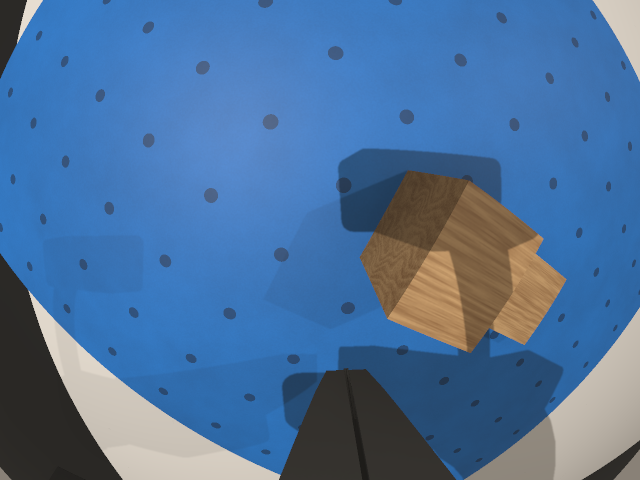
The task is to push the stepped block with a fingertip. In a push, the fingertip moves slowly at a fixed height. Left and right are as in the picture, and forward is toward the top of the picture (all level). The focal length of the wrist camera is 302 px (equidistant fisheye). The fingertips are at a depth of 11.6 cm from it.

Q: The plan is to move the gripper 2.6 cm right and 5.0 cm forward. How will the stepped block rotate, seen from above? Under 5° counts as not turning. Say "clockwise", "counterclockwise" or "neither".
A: clockwise
